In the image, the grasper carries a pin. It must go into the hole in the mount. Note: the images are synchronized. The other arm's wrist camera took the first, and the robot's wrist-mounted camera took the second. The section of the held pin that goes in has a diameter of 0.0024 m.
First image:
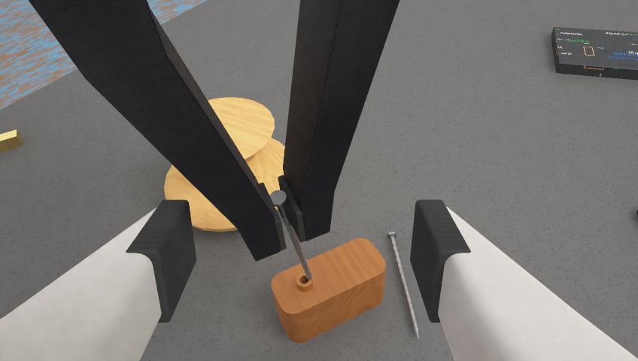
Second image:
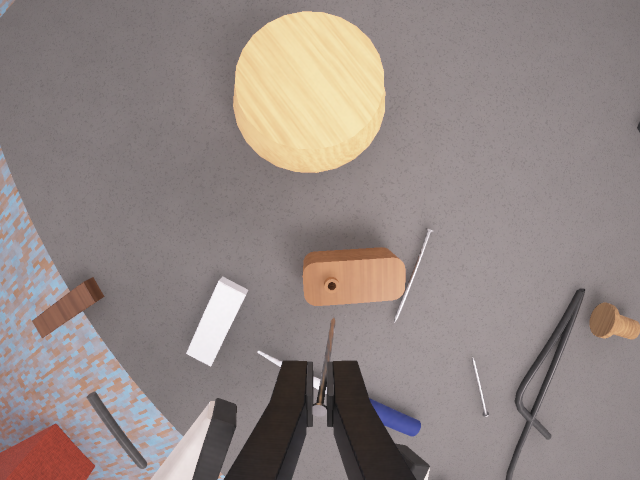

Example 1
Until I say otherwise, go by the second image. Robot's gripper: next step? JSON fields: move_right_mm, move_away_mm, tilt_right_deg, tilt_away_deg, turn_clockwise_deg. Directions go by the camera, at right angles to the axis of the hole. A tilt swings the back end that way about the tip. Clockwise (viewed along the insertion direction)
{"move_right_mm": 2.1, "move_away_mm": -10.4, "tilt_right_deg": 9, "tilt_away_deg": -5, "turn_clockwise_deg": 0}
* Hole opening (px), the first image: x=304, y=279
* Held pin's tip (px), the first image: x=311, y=279
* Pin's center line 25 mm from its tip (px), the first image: x=299, y=251
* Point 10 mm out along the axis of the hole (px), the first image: x=302, y=266
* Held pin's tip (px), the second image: x=333, y=317
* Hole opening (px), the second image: x=331, y=286
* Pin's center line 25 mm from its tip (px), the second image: x=329, y=348
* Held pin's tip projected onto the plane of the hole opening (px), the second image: x=331, y=306
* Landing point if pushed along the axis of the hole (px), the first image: x=313, y=298
